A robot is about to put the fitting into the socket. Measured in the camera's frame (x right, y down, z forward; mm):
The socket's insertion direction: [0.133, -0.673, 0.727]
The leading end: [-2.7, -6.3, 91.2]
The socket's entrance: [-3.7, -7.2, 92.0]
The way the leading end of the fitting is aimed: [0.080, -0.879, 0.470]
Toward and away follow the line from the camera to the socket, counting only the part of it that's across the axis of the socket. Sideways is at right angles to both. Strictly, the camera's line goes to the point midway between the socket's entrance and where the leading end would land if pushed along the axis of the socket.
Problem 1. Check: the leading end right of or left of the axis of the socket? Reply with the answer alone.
right
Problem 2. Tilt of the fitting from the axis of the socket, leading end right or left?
left
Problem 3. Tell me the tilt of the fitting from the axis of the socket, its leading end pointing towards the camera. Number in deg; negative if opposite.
18
